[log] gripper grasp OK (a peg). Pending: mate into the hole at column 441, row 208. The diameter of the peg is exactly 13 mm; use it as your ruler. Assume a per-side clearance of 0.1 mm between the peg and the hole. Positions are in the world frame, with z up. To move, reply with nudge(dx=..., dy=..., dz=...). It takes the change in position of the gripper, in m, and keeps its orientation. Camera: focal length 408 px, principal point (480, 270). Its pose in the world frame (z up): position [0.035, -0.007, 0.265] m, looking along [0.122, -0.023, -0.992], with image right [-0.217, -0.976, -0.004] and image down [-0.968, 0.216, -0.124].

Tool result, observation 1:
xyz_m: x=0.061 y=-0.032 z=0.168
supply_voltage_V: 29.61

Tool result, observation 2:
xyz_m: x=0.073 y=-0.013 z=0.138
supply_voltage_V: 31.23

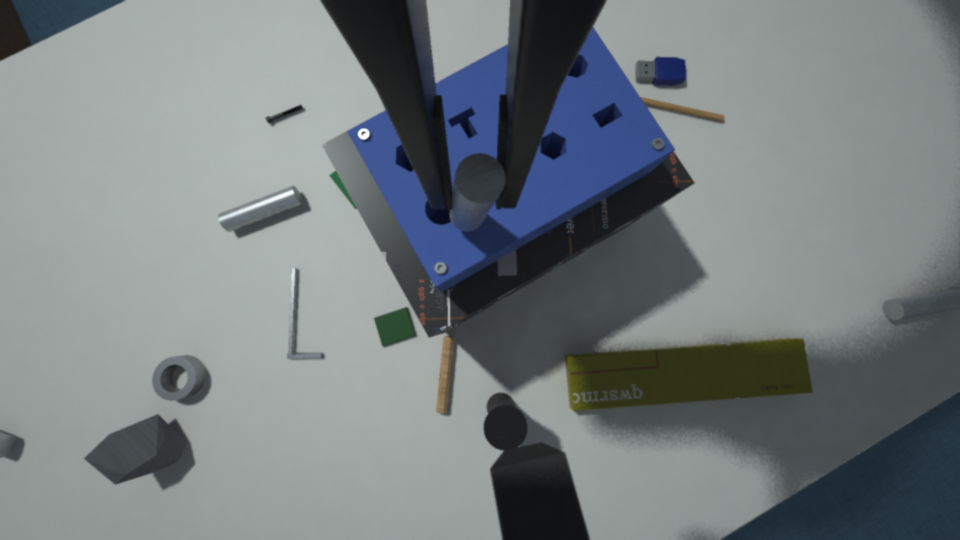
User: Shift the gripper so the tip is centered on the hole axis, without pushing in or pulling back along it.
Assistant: nudge(dx=0.006, dy=0.009, dz=0.000)
